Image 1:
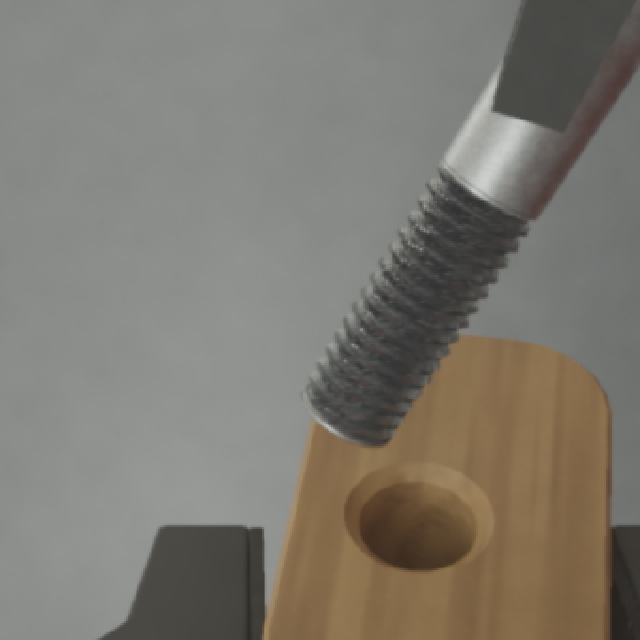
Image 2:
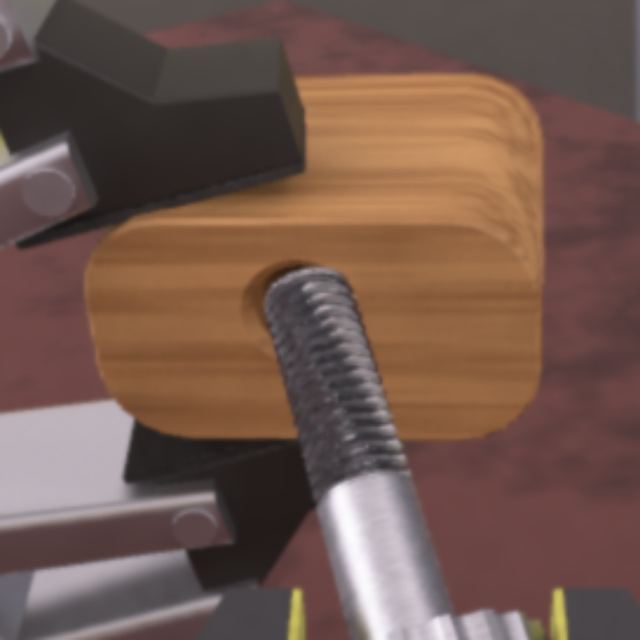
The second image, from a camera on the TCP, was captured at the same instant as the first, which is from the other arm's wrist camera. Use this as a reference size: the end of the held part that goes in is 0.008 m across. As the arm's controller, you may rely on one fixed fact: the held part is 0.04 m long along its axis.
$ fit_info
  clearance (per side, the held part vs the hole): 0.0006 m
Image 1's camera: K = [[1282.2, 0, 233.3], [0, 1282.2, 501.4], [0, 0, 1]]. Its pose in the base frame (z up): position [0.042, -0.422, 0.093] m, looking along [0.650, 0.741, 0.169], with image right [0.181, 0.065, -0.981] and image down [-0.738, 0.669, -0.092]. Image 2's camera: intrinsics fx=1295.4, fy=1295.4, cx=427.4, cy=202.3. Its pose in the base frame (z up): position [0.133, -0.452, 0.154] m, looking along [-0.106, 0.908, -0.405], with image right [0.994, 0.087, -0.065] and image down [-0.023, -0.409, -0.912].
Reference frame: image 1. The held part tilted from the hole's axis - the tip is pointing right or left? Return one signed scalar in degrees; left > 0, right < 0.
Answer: 27

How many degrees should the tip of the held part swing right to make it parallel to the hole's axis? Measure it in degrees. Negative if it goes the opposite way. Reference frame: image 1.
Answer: 27

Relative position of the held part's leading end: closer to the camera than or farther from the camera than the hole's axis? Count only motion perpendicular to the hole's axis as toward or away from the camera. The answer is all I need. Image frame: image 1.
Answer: Farther

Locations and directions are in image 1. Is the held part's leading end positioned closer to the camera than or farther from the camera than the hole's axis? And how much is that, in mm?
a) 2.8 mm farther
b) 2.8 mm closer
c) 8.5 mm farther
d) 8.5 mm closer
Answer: a

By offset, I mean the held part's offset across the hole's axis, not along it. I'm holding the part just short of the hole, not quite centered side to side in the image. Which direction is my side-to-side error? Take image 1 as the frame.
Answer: Leftward.

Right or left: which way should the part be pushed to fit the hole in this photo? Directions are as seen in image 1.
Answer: It should be pushed to the right.

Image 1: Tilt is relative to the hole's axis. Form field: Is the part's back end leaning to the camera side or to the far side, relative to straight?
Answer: The back end leans 20° to the far side.

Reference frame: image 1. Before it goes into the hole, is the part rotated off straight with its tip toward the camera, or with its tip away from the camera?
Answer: It's rotated with its tip toward the camera.

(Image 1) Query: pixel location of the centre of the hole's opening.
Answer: (418, 515)

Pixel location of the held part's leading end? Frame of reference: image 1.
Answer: (343, 418)

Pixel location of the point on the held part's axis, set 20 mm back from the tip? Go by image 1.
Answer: (490, 188)

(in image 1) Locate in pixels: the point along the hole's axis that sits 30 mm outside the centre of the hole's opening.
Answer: (454, 189)

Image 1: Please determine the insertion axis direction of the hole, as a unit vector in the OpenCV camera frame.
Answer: [0.03, 0.67, 0.75]

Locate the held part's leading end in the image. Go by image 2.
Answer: (306, 293)

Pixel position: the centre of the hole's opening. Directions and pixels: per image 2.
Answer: (301, 314)

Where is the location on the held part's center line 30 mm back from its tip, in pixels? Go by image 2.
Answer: (401, 619)

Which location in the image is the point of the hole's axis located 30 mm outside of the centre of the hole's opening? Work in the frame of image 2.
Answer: (230, 524)

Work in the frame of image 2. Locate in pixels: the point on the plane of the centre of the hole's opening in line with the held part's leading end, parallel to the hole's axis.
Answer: (320, 254)

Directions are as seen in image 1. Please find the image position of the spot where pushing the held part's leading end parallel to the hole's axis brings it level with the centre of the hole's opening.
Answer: (341, 483)

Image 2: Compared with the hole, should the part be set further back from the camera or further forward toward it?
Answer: Further back

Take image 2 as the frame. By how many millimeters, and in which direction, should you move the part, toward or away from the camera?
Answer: 6.8 mm away from the camera
